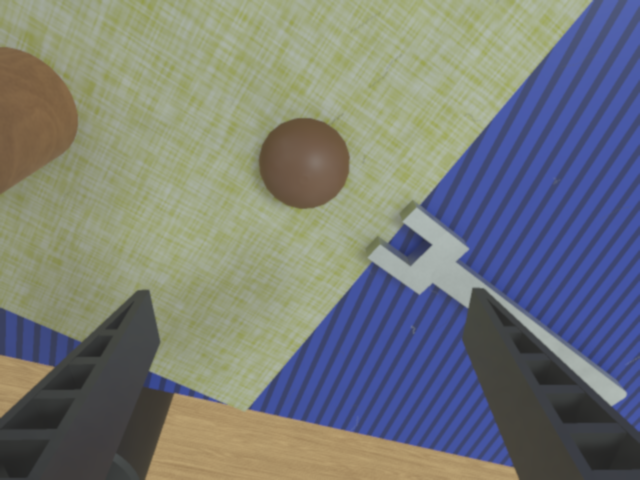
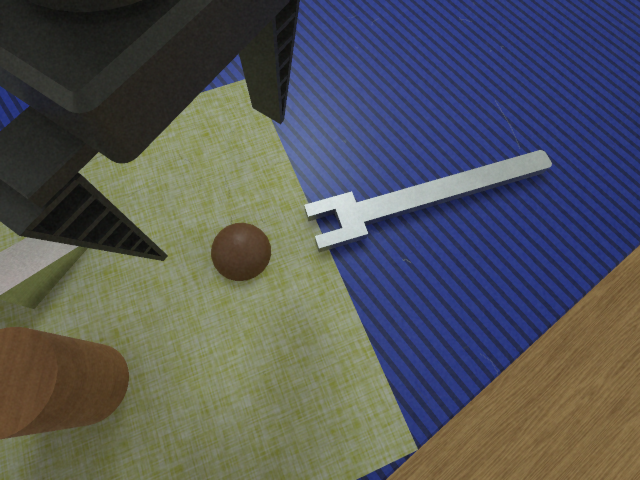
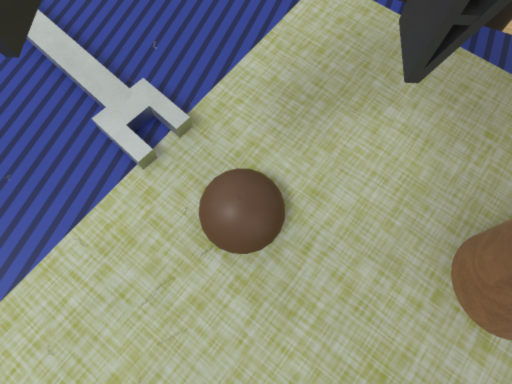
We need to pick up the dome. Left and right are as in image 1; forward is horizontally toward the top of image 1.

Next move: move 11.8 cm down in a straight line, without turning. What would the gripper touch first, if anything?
The table
